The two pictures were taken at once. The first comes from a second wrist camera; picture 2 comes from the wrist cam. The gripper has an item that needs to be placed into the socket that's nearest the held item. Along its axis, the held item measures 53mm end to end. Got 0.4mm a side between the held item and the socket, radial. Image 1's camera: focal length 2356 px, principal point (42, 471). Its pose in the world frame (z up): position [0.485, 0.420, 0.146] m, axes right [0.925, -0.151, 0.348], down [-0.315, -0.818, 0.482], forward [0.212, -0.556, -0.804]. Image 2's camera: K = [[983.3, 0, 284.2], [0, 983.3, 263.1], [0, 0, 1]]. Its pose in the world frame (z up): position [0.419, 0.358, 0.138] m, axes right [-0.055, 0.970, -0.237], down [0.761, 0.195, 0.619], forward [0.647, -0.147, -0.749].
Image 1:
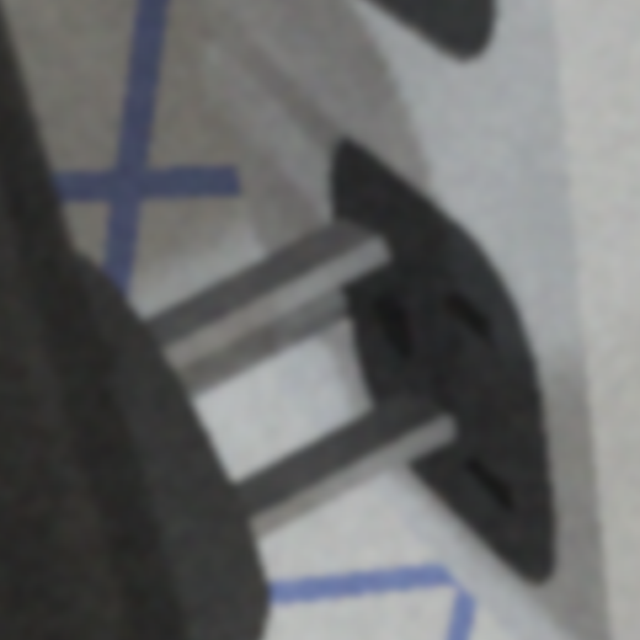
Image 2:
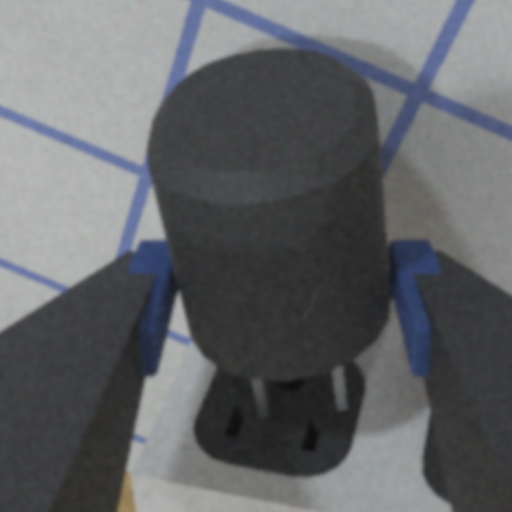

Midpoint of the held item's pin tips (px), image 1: (370, 305)
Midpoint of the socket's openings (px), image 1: (435, 359)
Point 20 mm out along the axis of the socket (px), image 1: (152, 473)
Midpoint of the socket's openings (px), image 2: (281, 404)
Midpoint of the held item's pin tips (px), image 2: (302, 378)
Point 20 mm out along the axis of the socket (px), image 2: (280, 315)
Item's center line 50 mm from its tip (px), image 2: (261, 120)
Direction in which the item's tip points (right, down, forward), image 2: [0.12, 0.78, 0.62]
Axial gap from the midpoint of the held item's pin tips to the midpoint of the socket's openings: 1.8 mm
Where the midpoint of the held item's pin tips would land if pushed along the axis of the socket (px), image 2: (302, 385)
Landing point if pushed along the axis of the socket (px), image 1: (395, 295)
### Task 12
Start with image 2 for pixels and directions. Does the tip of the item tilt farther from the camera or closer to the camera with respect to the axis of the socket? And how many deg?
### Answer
Closer, 1 degree
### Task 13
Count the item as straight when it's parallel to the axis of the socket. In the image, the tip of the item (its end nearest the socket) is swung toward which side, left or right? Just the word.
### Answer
right
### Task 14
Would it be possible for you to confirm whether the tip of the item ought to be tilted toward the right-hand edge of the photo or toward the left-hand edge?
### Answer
It ought to be tilted toward the left-hand edge.
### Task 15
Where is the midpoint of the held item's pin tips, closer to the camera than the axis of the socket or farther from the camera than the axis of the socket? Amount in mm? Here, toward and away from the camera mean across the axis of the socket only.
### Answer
Farther, 4.2 mm
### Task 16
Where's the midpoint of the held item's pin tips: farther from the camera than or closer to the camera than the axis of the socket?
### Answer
Farther
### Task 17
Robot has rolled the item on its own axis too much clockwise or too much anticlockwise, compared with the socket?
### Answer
anticlockwise
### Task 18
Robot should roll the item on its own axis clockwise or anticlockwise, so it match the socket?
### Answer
clockwise
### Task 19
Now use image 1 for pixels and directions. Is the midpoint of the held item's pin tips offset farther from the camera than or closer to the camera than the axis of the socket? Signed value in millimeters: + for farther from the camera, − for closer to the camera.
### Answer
2.6
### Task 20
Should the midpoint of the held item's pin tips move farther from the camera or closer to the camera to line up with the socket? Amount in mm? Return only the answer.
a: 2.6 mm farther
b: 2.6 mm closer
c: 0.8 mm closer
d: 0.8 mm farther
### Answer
b
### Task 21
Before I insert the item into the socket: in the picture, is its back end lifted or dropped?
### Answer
Dropped
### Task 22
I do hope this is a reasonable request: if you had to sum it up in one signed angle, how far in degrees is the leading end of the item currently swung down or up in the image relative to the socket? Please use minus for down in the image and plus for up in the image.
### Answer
+6°
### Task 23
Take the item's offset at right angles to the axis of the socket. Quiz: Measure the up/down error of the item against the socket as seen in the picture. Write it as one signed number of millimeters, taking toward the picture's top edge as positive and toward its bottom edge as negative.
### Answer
+4.8 mm
